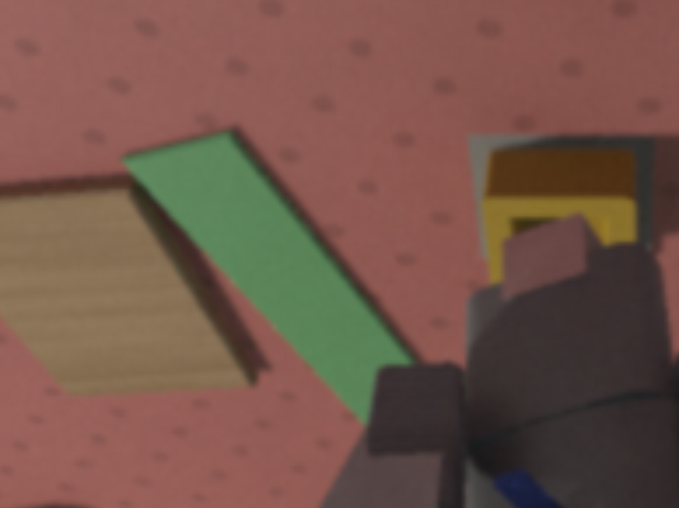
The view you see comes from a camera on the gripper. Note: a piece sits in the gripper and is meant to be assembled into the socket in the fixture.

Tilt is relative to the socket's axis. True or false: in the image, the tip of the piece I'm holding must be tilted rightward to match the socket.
True
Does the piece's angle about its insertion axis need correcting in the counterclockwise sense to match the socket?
No.
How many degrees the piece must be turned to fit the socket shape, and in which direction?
24° clockwise
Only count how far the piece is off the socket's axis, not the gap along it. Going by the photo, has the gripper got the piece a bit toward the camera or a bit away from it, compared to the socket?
A bit toward the camera, 13.4 mm.
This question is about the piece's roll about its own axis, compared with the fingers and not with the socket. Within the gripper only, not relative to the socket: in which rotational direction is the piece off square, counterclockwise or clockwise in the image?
Counterclockwise
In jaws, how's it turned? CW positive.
-24°
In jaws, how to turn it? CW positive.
+24°
